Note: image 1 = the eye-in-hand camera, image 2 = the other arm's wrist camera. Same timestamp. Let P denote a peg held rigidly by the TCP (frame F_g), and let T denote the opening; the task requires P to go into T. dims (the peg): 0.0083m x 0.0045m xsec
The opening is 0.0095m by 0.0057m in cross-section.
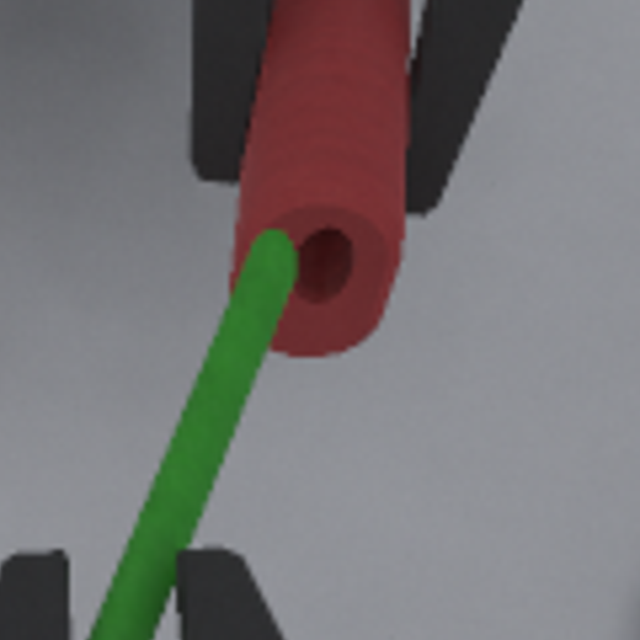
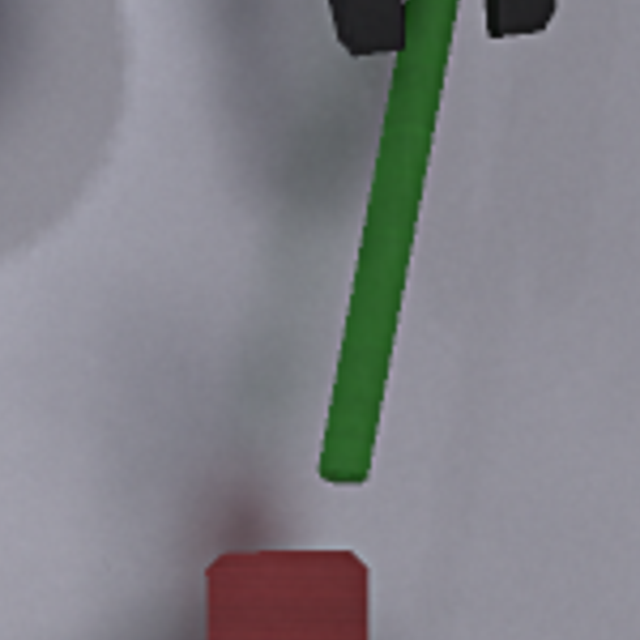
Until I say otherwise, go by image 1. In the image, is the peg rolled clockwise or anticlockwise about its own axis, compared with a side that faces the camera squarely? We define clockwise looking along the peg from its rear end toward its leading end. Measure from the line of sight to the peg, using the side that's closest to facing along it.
Anticlockwise
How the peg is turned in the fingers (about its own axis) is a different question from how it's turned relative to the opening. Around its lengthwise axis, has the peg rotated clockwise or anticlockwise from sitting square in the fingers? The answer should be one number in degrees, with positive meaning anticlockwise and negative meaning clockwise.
-1
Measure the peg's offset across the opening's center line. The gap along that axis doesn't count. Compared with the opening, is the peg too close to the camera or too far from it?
Too close
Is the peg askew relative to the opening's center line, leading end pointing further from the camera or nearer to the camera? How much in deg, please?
1° further
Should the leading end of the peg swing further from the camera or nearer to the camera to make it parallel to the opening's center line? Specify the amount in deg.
1° nearer
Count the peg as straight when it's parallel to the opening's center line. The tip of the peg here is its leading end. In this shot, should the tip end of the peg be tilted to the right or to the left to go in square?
It should be tilted to the left.
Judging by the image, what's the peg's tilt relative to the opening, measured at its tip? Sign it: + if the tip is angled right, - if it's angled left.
11°
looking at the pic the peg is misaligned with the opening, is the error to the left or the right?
to the left
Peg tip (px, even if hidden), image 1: (273, 262)
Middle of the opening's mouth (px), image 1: (322, 266)
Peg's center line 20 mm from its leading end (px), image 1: (214, 408)
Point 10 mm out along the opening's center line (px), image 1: (317, 339)
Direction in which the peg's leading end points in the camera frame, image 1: [0.34, -0.69, 0.64]
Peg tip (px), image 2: (341, 480)
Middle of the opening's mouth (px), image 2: (282, 553)
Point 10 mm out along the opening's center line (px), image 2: (281, 446)
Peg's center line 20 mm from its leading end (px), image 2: (383, 260)
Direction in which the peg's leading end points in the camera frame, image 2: [-0.18, 0.98, 0.06]
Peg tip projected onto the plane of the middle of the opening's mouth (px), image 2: (341, 550)
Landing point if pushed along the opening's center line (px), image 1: (277, 216)
